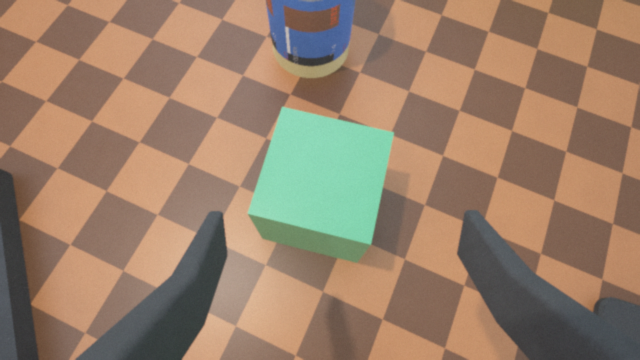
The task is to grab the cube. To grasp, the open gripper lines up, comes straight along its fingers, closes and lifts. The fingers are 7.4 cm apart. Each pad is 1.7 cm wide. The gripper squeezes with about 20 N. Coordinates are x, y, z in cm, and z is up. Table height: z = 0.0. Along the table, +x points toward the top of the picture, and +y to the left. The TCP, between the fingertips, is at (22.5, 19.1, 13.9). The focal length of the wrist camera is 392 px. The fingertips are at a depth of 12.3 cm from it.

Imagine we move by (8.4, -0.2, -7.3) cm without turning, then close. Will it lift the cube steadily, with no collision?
No.

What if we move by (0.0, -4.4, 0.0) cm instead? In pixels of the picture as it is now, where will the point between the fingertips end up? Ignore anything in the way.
(482, 234)

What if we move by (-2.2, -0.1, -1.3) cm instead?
(344, 308)

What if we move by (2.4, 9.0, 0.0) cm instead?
(71, 162)

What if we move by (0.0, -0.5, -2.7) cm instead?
(352, 249)

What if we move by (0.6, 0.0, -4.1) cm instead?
(336, 239)

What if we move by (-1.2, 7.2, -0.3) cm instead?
(111, 274)
